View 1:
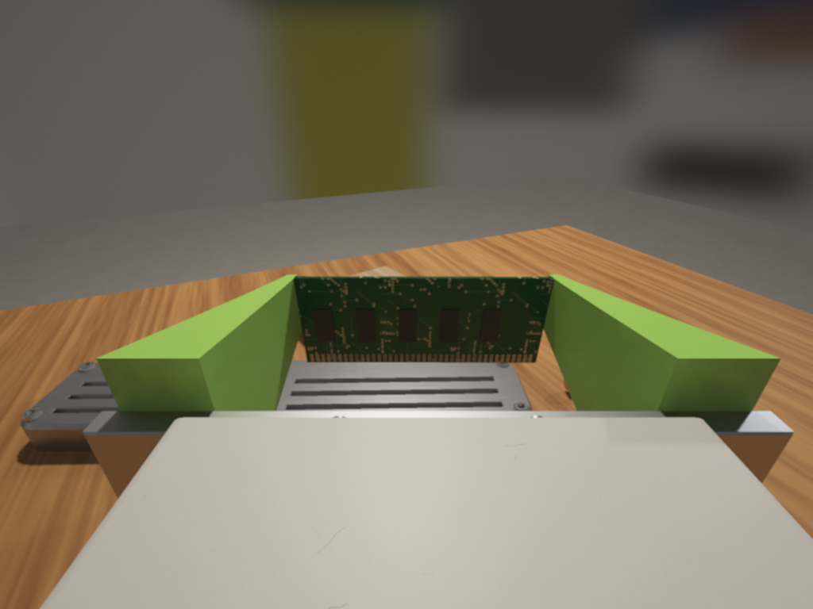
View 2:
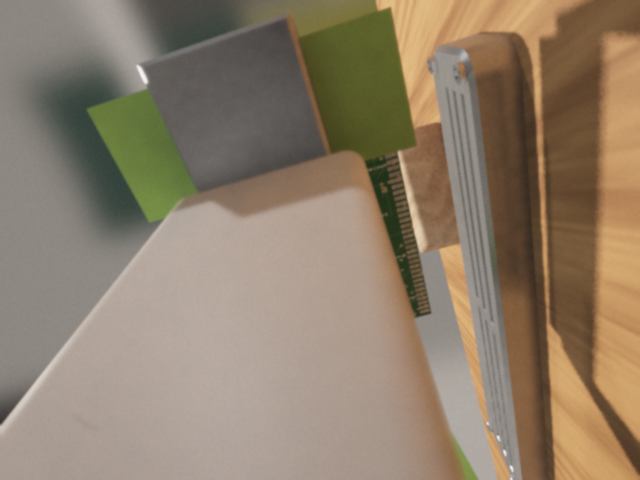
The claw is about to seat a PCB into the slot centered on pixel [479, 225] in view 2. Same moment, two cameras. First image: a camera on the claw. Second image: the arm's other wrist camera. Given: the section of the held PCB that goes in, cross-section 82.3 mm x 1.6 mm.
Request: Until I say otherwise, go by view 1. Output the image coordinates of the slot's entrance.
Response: (394, 405)
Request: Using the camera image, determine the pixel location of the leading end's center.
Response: (421, 361)
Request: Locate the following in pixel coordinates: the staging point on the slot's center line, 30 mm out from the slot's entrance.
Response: (393, 340)
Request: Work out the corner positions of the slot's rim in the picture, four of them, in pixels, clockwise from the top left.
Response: (290, 405), (497, 402), (498, 406), (289, 409)
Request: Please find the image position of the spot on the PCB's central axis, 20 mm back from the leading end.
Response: (422, 315)
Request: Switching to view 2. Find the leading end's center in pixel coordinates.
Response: (410, 213)
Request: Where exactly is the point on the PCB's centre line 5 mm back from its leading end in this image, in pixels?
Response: (395, 218)
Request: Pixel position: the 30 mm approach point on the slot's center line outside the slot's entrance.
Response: (387, 248)
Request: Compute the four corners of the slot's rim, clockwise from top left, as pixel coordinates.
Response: (461, 100), (464, 101), (493, 322), (490, 318)
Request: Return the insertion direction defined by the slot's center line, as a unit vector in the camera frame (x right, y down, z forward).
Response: [0.96, -0.25, -0.13]
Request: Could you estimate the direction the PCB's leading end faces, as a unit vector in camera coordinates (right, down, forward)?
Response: [0.96, -0.28, -0.08]
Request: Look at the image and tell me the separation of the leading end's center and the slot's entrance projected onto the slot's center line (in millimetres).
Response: 20.4 mm
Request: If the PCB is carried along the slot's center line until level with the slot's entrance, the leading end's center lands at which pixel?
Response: (475, 196)
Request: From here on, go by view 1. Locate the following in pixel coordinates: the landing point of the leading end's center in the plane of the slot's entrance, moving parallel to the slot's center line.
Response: (420, 404)
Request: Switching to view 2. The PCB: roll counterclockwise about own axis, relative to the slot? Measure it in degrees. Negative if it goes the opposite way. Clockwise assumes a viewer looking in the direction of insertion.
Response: -1
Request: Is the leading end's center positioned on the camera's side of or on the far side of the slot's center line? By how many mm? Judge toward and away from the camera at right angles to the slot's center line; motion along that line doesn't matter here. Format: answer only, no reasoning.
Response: Camera's side, 4.3 mm
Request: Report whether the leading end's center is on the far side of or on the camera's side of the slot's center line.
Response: Camera's side
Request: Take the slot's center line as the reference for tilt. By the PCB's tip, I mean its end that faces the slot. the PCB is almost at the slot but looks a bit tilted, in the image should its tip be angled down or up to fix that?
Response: its tip should be angled down.
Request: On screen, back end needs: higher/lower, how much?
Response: Higher, 2°
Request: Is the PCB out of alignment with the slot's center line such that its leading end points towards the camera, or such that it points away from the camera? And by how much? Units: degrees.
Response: Away, 3 degrees
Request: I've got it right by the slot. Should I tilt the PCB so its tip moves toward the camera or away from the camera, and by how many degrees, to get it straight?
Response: Tip toward the camera, 3°
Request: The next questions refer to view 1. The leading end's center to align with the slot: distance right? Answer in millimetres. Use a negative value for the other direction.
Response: -10.0
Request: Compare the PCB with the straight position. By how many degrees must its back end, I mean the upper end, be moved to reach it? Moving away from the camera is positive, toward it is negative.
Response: +3°
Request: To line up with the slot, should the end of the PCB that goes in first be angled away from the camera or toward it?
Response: toward
